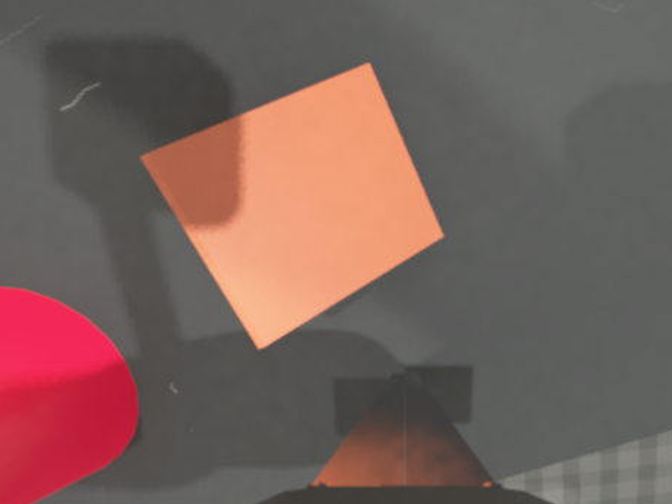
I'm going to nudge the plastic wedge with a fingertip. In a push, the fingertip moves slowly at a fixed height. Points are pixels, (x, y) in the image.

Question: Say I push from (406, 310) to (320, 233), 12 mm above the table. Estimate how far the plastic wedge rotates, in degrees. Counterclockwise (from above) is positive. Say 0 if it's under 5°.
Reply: 0
